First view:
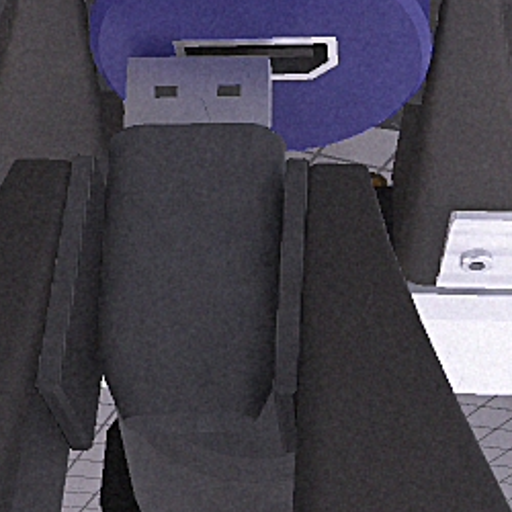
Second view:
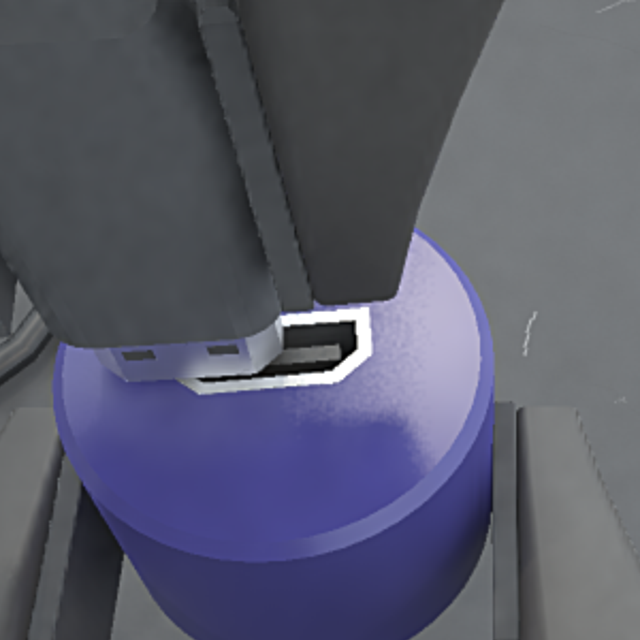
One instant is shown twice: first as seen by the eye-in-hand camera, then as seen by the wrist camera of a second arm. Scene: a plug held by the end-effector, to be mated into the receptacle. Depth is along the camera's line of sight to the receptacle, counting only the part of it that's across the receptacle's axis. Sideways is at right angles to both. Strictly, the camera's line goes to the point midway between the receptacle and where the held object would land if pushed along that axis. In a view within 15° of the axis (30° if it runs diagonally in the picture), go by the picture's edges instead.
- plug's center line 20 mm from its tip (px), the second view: x=128, y=200
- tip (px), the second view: x=192, y=353
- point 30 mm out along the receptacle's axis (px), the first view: x=250, y=325
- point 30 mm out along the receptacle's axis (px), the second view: x=186, y=55
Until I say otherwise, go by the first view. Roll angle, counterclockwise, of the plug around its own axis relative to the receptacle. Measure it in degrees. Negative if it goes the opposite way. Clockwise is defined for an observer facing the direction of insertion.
-1
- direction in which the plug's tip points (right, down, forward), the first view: [-0.04, -0.92, 0.39]
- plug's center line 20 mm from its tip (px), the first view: x=195, y=246
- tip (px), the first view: x=201, y=66
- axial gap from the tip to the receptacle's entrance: 1 mm
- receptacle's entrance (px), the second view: x=267, y=352
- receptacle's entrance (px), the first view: x=257, y=59
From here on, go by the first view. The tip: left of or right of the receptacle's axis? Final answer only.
left
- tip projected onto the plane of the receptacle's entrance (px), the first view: x=201, y=61
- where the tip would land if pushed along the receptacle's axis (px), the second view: x=194, y=358
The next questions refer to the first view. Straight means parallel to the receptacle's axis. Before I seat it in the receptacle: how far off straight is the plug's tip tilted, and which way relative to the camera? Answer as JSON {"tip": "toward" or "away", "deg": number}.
{"tip": "toward", "deg": 6}
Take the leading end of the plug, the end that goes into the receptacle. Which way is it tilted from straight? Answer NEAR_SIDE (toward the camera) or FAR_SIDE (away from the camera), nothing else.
NEAR_SIDE
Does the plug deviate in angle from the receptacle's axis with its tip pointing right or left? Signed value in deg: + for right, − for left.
-1
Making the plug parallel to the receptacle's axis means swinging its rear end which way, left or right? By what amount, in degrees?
1° left
